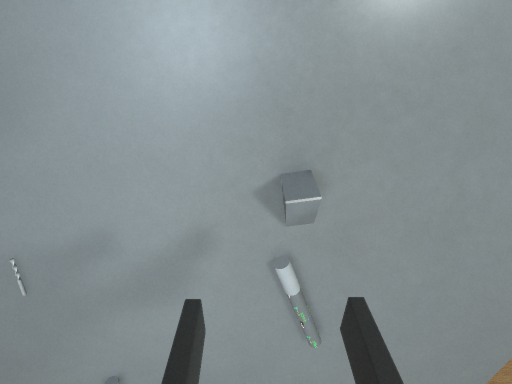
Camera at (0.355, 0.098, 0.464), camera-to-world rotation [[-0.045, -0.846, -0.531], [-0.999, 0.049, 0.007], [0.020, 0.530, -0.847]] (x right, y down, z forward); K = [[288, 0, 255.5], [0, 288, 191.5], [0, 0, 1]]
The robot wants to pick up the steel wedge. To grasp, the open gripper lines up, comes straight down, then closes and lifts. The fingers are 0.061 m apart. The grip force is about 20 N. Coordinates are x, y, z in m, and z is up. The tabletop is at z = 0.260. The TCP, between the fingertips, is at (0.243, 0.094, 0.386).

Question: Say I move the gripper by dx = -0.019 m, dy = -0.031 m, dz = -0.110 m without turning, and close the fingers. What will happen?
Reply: It's held firmly, and lifts cleanly.
